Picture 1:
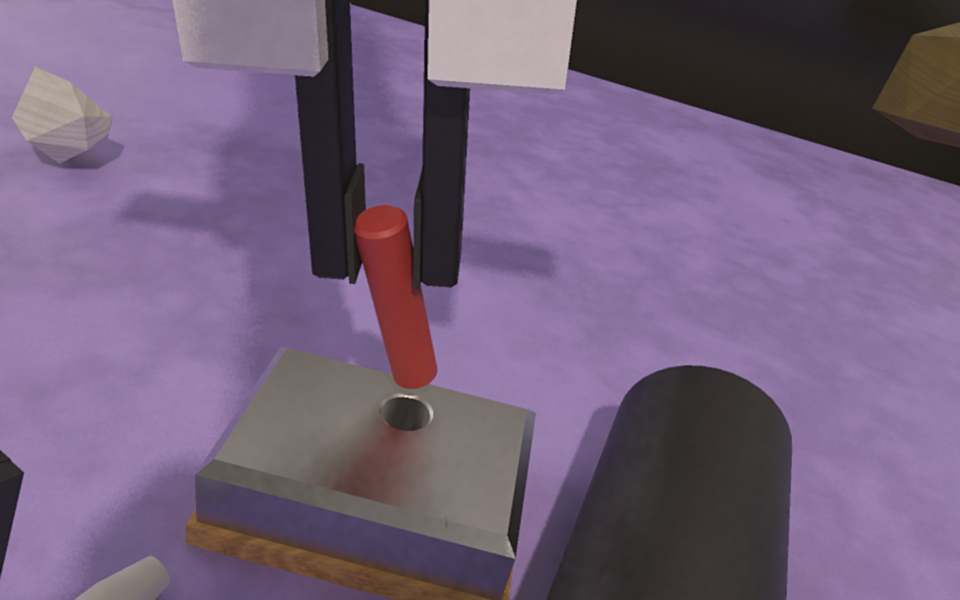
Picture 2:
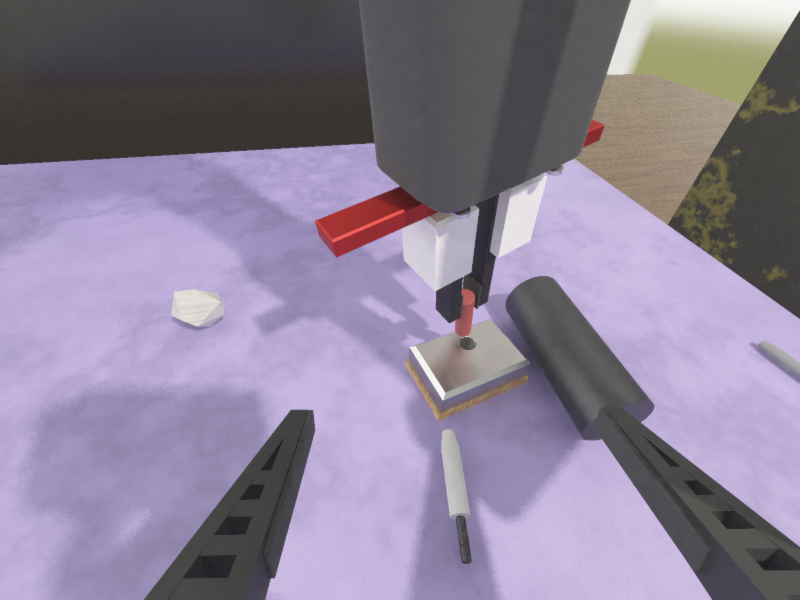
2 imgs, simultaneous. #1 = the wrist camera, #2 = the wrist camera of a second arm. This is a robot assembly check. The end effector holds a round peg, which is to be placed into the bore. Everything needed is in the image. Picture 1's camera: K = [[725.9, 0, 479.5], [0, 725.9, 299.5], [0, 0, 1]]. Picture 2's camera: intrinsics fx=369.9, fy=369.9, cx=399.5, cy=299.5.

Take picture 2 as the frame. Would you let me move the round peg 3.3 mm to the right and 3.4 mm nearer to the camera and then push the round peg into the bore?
Not yet. Swing the round peg's top 3.2° to the right and 18.4° further from the camera, pivoting on its leading end. Then make that move, and push it straight in.
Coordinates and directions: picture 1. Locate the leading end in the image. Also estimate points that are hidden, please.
[415, 374]
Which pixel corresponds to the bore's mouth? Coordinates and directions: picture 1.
[406, 411]
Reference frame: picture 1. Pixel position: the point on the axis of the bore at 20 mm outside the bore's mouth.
[424, 313]
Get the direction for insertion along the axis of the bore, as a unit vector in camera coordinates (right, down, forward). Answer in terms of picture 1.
[-0.19, 0.82, 0.54]
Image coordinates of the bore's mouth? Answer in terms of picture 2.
[467, 342]
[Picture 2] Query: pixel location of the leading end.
[462, 330]
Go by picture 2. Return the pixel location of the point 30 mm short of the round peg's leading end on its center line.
[465, 298]
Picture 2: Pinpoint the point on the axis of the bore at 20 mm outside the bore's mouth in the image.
[474, 313]
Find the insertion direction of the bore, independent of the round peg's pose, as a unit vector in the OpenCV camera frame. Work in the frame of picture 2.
[-0.03, 0.73, 0.69]
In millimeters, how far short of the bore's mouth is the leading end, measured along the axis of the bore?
4.2 mm
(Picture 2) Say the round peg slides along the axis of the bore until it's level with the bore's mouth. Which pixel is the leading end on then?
[461, 336]
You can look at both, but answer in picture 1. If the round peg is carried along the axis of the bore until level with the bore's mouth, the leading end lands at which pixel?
[412, 393]
